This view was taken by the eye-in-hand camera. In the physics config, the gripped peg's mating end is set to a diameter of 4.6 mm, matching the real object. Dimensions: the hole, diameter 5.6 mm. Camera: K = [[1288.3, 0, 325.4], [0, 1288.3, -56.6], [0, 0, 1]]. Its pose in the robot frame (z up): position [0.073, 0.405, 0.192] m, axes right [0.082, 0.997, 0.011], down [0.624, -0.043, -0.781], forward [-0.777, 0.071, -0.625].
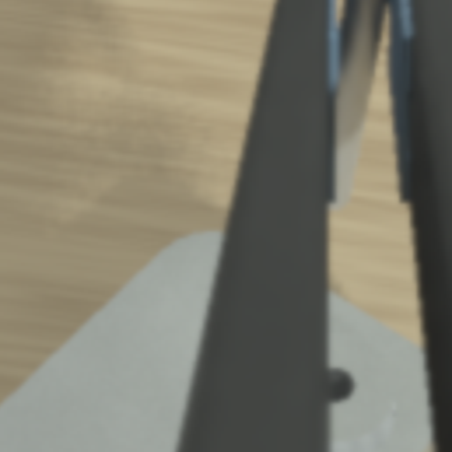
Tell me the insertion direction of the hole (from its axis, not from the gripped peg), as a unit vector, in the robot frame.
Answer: [0.00, 0.00, -1.00]

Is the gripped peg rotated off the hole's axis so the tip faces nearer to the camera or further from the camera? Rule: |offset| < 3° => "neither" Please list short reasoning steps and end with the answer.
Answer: If it were straight, the gripped peg would be seen about 40° from end-on
It's seen about 34° from end-on
Its tail end leans 40 - 34 = 6° nearer to the camera, so its tip points further from the camera
=> further

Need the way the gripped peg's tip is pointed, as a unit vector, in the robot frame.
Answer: [-0.13, -0.07, -0.99]

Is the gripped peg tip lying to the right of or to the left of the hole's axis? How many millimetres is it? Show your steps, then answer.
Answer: Tip at (331, 194), hole at (335, 384)
Gap along the axis ≈ 41.3 mm
Pushed straight in, it lands at (327, 386)
Its miss has a component of 7.6 px to the left
Scale that way ≈ 7.06 px/mm
Offset = 7.6 / 7.06 = 1.1 mm
=> left, 1.1 mm

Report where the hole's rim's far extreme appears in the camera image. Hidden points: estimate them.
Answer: (335, 367)

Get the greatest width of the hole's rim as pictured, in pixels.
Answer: 39 px

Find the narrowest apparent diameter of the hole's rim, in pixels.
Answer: 35 px

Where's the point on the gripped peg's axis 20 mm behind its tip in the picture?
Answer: (349, 93)

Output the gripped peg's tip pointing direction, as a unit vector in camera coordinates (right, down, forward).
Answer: [-0.10, 0.70, 0.71]

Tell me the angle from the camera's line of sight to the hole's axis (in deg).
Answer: 32°

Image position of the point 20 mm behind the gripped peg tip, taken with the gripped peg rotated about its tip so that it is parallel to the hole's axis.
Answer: (334, 76)
